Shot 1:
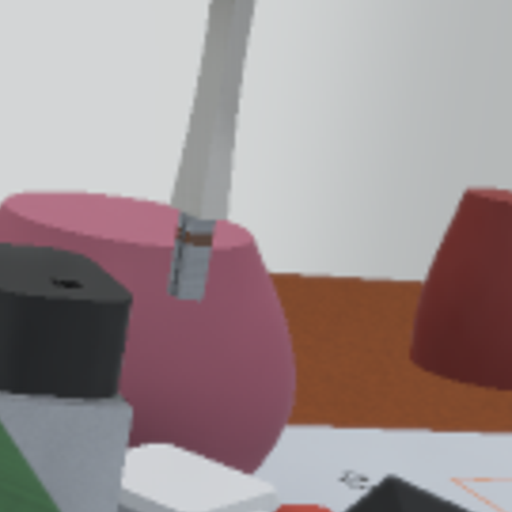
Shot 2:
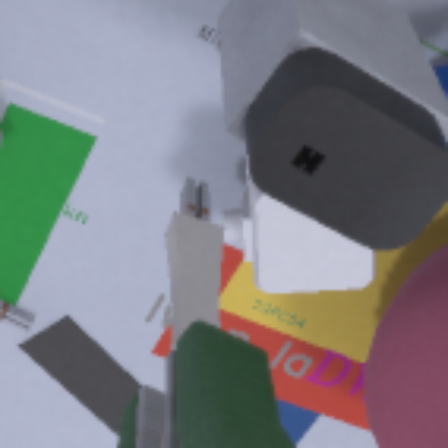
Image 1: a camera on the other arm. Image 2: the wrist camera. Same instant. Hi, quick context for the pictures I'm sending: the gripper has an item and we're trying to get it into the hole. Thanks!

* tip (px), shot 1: (184, 297)
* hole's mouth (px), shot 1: (66, 283)
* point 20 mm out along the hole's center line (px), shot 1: (84, 166)
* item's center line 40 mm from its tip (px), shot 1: (225, 46)
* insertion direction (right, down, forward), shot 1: [-0.11, 0.97, 0.20]
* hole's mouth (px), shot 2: (308, 160)
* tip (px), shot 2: (194, 188)
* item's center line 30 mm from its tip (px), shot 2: (195, 288)
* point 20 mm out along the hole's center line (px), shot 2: (319, 220)
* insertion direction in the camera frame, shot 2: [0.00, -0.63, 0.77]
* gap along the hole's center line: 3.2 mm
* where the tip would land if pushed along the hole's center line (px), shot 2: (194, 179)
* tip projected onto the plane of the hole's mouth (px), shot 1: (181, 316)

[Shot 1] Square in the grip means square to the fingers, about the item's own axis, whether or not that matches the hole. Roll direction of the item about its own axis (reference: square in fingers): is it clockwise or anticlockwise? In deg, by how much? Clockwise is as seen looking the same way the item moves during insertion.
Unclear from this view: probably between 11° clockwise and 26° anticlockwise. I'd look again from closer, or from another side.

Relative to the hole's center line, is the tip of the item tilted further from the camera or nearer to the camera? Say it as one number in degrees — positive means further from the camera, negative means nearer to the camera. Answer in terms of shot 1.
0

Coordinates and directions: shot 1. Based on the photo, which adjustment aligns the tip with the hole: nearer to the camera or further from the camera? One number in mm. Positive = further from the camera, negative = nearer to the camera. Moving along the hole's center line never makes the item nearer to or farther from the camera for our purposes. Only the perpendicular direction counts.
10.2

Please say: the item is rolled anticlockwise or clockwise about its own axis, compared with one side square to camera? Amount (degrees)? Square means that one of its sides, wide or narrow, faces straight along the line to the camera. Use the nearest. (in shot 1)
Unclear from this view: probably between 18° anticlockwise and 84° anticlockwise. A closer look or another angle would help.

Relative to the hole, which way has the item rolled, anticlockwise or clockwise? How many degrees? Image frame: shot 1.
Unclear from this view: probably between 14° clockwise and 23° anticlockwise. I'd look again from closer, or from another side.

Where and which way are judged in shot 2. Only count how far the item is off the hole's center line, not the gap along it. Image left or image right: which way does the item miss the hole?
Image left
